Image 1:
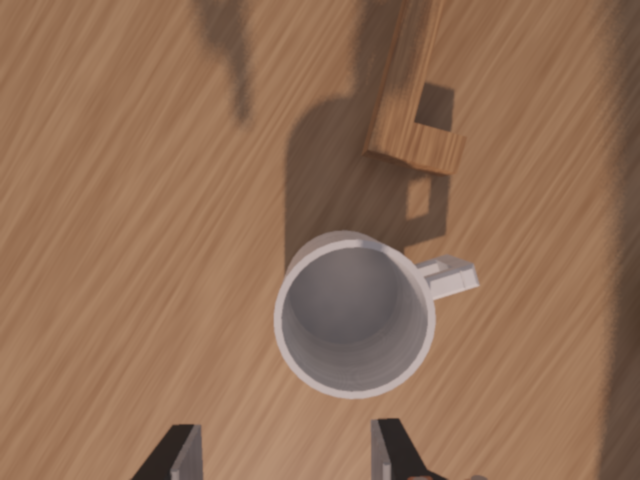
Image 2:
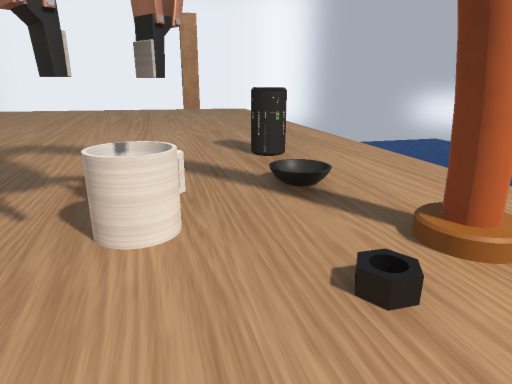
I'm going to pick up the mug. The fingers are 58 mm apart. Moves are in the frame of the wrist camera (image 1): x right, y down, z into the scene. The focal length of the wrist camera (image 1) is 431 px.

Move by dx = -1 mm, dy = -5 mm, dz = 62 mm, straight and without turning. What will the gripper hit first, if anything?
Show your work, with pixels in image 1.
Path of the gripper's tip: (287, 454) to (294, 381)
Height above the table: 134 mm to 71 mm
After 58 mm, a finger hits the mug at (355, 390).
Answer: The mug

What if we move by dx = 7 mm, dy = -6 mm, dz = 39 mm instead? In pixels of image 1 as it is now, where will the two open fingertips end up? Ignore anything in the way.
(242, 399) and (375, 395)

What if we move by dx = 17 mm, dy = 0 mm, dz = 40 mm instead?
(265, 410) and (397, 407)

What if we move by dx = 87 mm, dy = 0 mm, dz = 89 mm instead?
(405, 375) and (509, 372)

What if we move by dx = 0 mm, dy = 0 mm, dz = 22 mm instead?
(218, 428) and (364, 424)
